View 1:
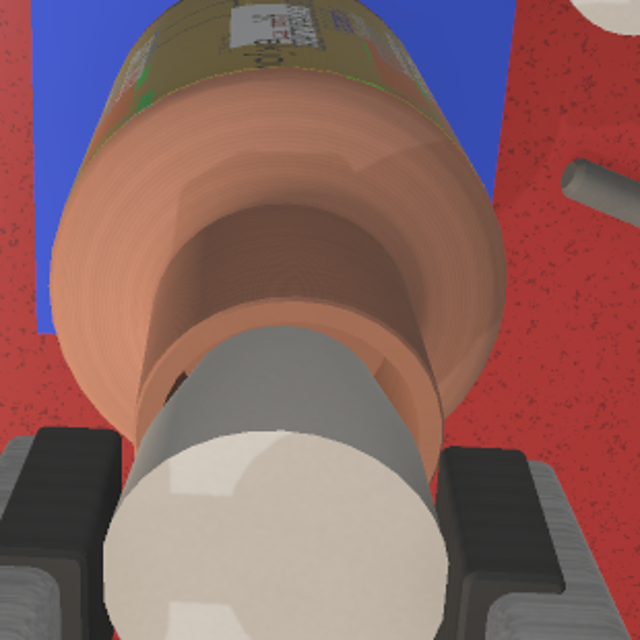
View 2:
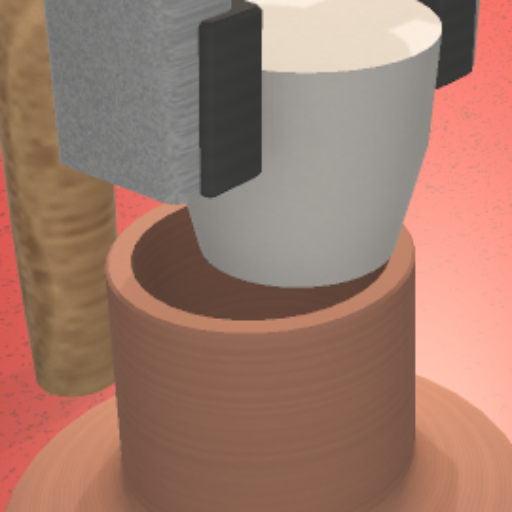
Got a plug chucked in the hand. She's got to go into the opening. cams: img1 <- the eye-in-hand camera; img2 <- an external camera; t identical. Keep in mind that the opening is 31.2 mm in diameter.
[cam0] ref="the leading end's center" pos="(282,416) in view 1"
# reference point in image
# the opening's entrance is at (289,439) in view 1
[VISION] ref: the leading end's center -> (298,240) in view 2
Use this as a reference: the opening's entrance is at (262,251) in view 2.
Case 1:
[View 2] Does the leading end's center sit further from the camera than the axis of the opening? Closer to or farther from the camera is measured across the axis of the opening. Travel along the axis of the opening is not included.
no

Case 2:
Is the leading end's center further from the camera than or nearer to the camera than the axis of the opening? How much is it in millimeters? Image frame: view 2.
nearer, 2 mm

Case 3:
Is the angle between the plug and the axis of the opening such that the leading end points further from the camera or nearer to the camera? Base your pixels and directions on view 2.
nearer

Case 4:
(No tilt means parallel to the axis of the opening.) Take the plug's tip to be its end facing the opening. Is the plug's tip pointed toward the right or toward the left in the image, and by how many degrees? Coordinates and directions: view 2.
Toward the left, 2°

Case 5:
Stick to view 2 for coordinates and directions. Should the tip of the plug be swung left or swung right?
It should be swung right.
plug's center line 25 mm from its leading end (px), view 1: (275,561)
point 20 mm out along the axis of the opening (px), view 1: (297,551)
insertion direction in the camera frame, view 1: [-0.03, -0.32, 0.95]
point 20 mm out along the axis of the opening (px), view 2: (256,101)
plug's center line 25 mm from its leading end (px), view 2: (301,45)
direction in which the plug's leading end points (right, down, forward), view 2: [-0.07, 0.93, 0.37]
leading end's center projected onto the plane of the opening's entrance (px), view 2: (298,258)
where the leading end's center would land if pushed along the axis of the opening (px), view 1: (281,404)

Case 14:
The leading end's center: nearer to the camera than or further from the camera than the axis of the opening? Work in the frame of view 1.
nearer

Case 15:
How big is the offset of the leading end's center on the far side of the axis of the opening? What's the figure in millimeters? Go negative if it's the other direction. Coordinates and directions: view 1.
-5

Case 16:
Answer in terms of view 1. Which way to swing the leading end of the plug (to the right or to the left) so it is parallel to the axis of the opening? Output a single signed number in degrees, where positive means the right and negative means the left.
-3
